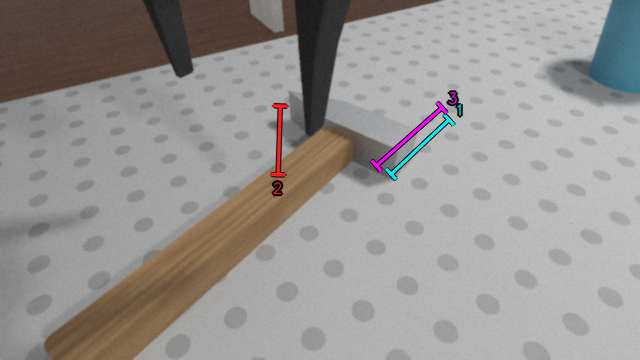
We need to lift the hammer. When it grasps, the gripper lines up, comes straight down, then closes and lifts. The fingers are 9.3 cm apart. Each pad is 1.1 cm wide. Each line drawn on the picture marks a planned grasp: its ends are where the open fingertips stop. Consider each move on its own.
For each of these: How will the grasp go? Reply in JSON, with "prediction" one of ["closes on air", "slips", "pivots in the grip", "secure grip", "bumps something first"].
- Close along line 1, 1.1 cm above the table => {"prediction": "slips"}
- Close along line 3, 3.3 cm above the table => {"prediction": "closes on air"}
